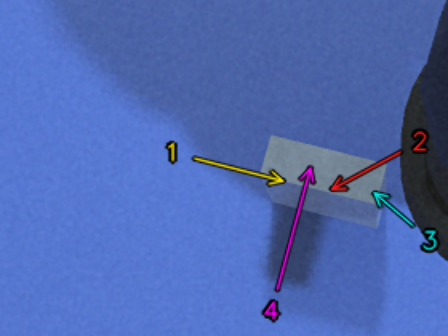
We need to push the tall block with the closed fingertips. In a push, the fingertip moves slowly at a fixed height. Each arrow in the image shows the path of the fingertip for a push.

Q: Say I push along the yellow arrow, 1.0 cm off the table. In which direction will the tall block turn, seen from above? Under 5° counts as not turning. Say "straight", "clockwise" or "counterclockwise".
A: straight

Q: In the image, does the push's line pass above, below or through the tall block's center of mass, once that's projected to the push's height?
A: Through it

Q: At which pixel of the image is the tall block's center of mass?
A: (326, 183)

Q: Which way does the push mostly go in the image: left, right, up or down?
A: right

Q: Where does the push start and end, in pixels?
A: From (194, 158) to (282, 180)
